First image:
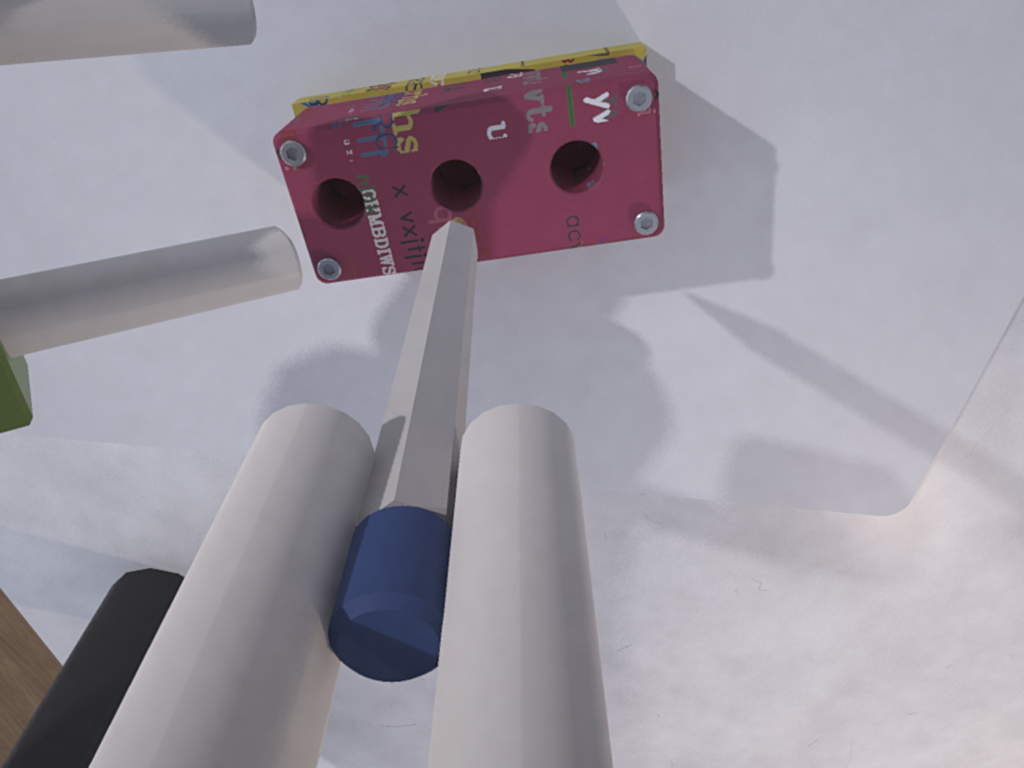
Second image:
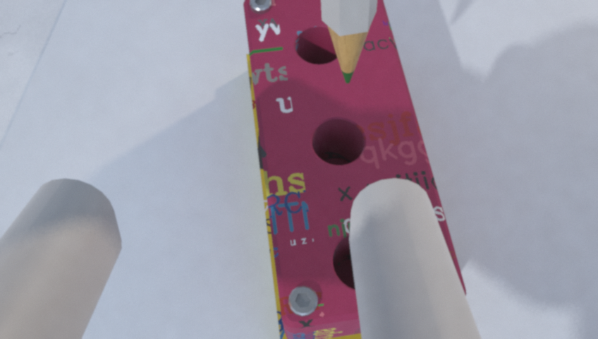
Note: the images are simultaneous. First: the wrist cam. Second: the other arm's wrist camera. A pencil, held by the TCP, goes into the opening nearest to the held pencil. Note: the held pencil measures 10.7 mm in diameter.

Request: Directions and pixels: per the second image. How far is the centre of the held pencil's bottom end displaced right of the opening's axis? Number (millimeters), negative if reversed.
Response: 0.3
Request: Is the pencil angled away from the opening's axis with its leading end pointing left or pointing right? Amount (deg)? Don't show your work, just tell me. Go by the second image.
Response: 4° right
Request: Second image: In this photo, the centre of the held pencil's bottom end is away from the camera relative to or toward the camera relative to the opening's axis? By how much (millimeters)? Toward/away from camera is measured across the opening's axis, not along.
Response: 2.5 mm away
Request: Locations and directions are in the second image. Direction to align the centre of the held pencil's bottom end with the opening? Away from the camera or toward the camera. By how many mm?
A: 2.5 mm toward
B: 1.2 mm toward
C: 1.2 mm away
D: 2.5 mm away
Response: A
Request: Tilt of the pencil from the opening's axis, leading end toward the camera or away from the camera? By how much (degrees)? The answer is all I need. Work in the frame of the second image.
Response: 1° toward
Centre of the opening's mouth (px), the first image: (456, 186)
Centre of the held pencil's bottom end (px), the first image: (459, 218)
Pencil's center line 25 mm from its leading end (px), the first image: (454, 249)
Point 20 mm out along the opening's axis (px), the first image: (450, 210)
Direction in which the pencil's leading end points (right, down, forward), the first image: [-0.02, -0.47, 0.88]
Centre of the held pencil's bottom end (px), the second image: (347, 81)
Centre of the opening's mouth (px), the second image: (338, 140)
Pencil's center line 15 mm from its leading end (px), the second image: (348, 37)
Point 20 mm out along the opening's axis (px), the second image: (343, 100)
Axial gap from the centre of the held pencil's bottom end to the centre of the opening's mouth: 24.0 mm
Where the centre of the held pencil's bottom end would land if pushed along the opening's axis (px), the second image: (340, 133)
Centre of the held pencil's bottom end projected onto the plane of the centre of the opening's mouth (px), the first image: (464, 188)
